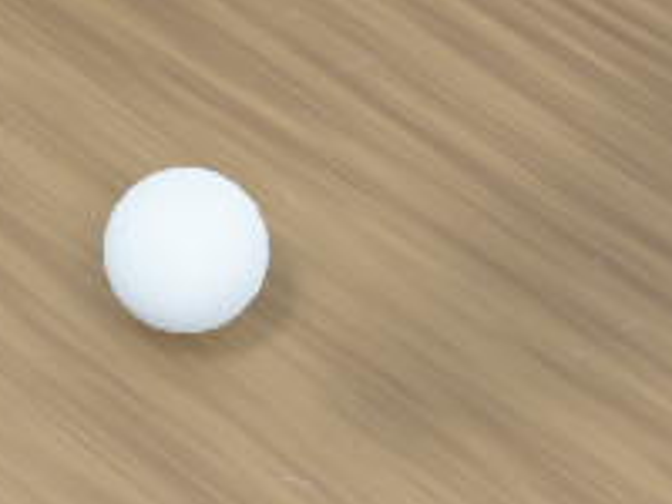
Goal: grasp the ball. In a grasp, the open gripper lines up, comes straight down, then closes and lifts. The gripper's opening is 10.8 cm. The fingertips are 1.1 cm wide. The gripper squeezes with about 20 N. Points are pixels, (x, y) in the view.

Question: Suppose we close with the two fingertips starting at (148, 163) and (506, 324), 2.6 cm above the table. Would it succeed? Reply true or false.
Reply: false
